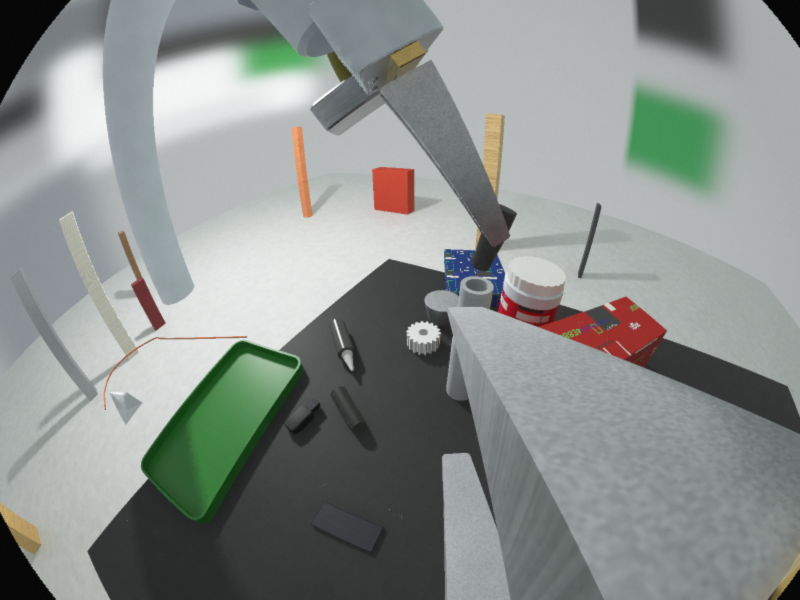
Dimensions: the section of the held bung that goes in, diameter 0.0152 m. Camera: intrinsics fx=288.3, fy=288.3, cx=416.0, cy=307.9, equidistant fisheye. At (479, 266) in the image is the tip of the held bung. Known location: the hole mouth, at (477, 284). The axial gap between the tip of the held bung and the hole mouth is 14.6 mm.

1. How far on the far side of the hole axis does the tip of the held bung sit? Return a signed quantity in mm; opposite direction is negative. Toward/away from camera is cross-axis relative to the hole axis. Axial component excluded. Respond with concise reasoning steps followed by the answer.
Leading end at (479, 266), hole at (477, 284)
Gap along the axis ≈ 14.6 mm
Pushed straight in, it lands at (477, 285)
Its miss has a component of 0.6 px to the near side
Scale that way ≈ 0.78 px/mm
Offset = 0.6 / 0.78 = 0.8 mm
Answer: -0.8
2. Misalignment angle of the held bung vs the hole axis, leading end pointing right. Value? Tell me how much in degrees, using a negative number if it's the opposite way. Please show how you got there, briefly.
Leading end at (479, 266)
30 mm back along its center line: (497, 225)
If it were straight, that would be at (485, 222)
The difference has a component of 12.8 px right
At about 1.67 px/mm, that's 12.8 / 1.67 = 7.7 mm
Its tail end leans asin(7.7 / 30) = 15° that way, so its leading end points left
Answer: -15
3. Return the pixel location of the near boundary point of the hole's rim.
(476, 291)
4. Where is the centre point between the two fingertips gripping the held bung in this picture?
(496, 236)
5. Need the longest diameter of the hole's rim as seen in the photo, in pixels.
23 px
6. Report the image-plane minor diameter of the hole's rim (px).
12 px
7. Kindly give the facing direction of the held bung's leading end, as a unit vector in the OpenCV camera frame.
[-0.26, 0.76, 0.59]
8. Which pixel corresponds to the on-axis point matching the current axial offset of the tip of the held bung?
(479, 265)
